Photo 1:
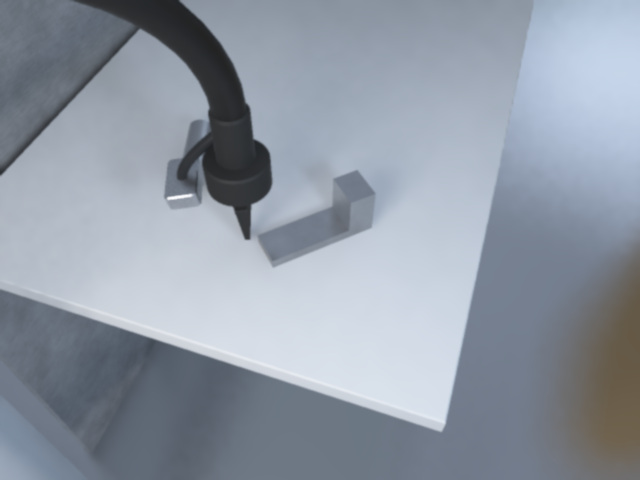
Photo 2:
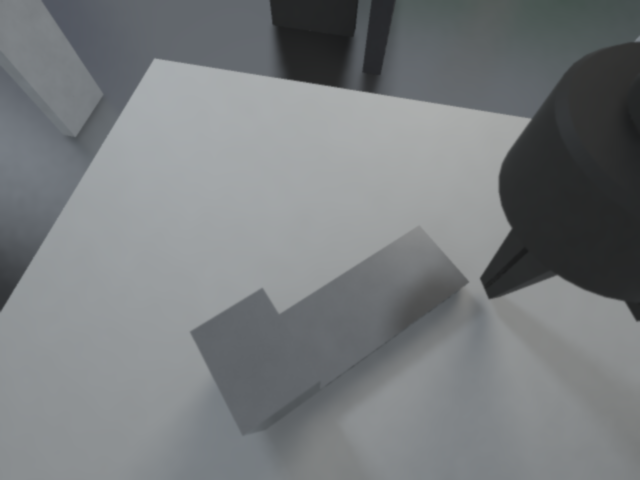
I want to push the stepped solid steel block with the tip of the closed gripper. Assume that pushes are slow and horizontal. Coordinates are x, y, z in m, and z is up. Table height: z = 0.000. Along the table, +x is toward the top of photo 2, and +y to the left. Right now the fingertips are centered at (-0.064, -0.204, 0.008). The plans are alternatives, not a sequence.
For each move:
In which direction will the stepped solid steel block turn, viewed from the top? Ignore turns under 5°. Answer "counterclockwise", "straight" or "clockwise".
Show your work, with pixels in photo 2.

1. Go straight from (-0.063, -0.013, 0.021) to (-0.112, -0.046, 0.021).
Center of mass: (311, 337)
Path: (201, 280) to (245, 360)
Looking along the push, its line passes 0.039 m right of the center of mass.
Pushing on the right turns it counterclockwise.
Answer: counterclockwise

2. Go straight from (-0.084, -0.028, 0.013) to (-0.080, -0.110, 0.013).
Center of mass: (311, 337)
Path: (223, 316) to (351, 309)
Looking along the push, its line passes 0.019 m left of the center of mass.
Pushing on the left turns it clockwise.
Answer: clockwise

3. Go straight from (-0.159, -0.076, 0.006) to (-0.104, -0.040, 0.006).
Center of mass: (311, 337)
Path: (296, 450) to (241, 350)
Looking along the push, its line passes 0.040 m left of the center of mass.
Pushing on the left turns it clockwise.
Answer: clockwise
